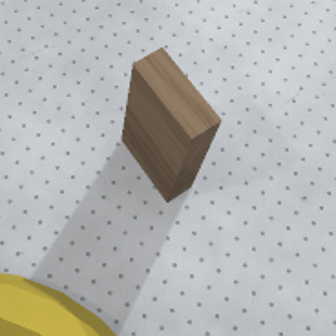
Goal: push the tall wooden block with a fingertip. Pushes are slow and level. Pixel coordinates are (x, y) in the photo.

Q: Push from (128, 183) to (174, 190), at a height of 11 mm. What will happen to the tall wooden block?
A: It slides, and turns counterclockwise by about 25° (seen from above).
